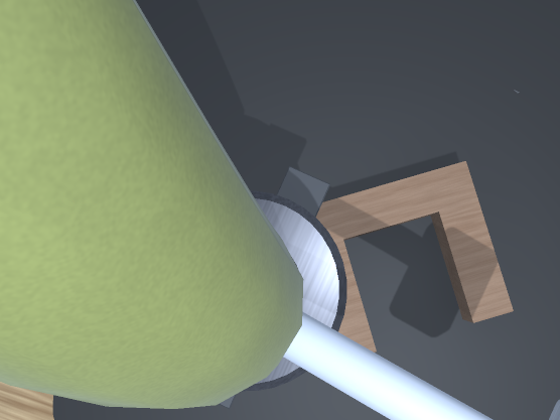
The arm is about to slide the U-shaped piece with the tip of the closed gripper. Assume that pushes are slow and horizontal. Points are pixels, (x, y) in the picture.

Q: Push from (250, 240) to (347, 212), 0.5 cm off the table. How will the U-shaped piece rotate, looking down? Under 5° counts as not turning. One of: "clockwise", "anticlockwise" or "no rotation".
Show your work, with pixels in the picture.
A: In the picture, it goes mostly right.
The center of mass is at (394, 248).
The push's line passes above the center of mass.
Pushing right, above the center of mass, turns it clockwise.
Answer: clockwise
